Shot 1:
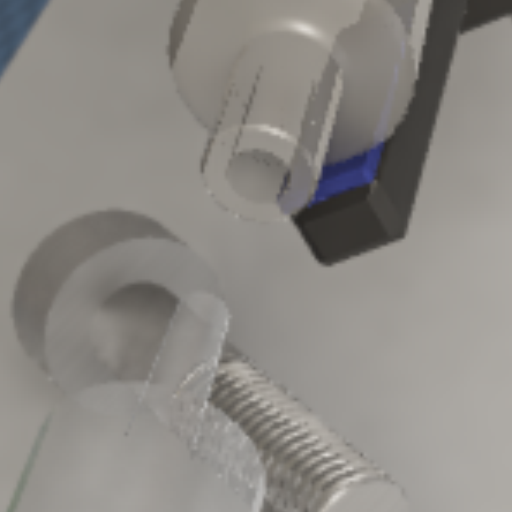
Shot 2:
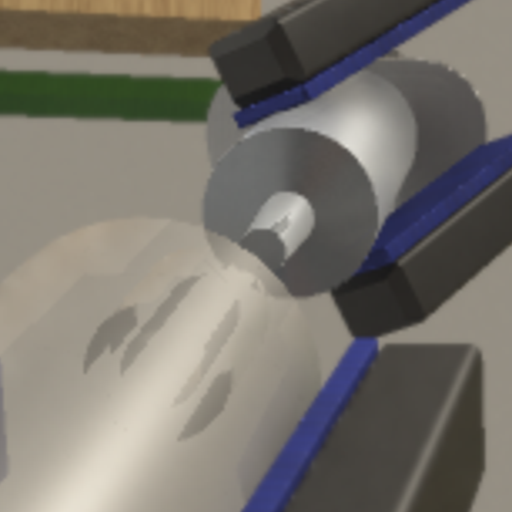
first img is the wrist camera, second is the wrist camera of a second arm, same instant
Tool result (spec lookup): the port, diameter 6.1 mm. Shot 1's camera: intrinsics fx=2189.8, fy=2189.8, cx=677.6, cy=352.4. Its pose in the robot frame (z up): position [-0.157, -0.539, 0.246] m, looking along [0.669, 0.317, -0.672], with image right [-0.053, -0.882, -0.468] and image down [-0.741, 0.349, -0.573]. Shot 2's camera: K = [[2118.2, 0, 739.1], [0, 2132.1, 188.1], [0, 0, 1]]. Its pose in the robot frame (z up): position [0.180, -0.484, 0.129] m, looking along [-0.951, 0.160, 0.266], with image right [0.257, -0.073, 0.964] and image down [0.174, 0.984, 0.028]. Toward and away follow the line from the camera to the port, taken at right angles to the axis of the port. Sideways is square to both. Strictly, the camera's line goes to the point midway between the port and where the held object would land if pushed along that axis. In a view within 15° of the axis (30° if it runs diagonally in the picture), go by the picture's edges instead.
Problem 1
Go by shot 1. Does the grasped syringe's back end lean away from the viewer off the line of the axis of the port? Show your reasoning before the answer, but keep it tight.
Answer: Tip at (203, 312)
20 mm back along its center line: (152, 464)
If it were straight, that would be at (158, 459)
The difference has a component of 7.0 px away from the viewer
At about 9.35 px/mm, that's 7.0 / 9.35 = 0.7 mm
Its back end leans asin(0.7 / 20) = 2° that way, so its tip points toward the viewer
So: yes
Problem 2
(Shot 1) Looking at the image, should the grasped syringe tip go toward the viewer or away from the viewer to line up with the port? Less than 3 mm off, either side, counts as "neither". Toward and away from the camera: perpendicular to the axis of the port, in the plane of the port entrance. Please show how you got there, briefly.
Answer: Shot 1: tip at (203, 312), port at (258, 176)
Shot 2: tip at (262, 251), port at (203, 310)
Let g be the gap along the axis, d the offset away from shot 1's camera, and s the offset to the right in shot 1
s ≈ -1.2 mm
In shot 1 it looks 12.8 mm out along the axis: 0.56 g + 0.83 d = 12.8
In shot 2 it looks 7.6 mm out along the axis: 0.31 g - 0.94 d + 0.15 s = 7.6
Solving: g = 23.6 mm, d = -0.5 mm
So: neither
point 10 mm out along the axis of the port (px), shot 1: (241, 234)
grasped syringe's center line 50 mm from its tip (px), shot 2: (323, 169)
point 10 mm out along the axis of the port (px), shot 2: (224, 281)
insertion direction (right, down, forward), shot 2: [0.06, 0.20, -0.98]
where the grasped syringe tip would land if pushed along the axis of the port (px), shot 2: (217, 316)
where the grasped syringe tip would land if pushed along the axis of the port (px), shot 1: (247, 168)
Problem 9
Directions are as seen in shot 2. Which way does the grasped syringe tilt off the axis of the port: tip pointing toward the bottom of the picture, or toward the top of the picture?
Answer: up
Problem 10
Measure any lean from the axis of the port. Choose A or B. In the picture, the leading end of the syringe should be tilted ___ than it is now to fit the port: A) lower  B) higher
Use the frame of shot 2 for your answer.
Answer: A
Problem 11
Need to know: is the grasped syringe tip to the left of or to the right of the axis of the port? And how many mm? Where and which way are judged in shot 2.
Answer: right, 1.2 mm
